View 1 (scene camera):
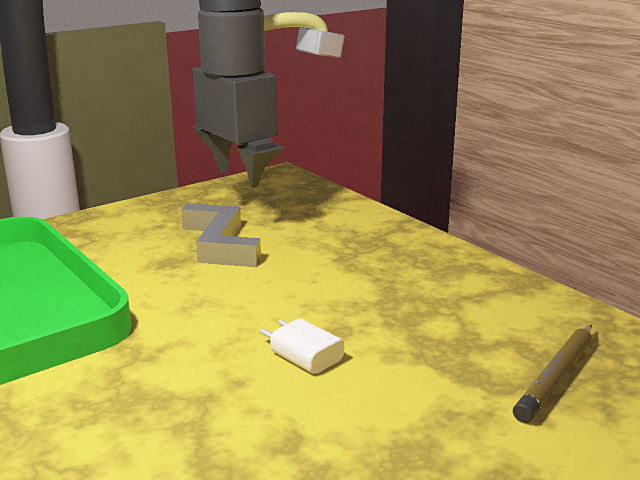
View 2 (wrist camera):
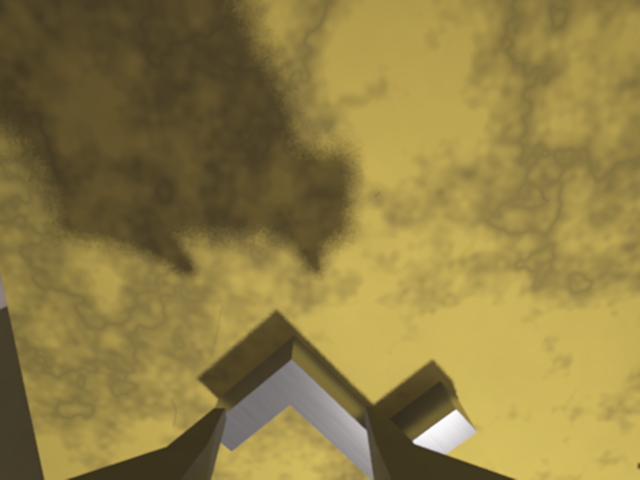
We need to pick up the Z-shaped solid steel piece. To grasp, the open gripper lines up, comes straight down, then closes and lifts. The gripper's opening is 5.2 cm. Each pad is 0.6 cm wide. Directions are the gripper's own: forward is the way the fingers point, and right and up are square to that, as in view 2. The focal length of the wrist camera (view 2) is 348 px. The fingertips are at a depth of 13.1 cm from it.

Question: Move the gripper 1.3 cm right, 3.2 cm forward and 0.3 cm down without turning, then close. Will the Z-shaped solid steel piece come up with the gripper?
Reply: No.

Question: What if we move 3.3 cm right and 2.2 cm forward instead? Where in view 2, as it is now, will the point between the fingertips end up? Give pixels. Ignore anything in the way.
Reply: (374, 375)

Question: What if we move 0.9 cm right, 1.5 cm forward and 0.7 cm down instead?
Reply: (319, 402)

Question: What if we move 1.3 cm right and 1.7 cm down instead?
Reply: (328, 450)

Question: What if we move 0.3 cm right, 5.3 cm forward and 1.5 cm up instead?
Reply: (307, 312)

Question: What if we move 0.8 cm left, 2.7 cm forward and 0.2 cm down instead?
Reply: (280, 373)

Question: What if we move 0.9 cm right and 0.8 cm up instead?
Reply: (320, 392)
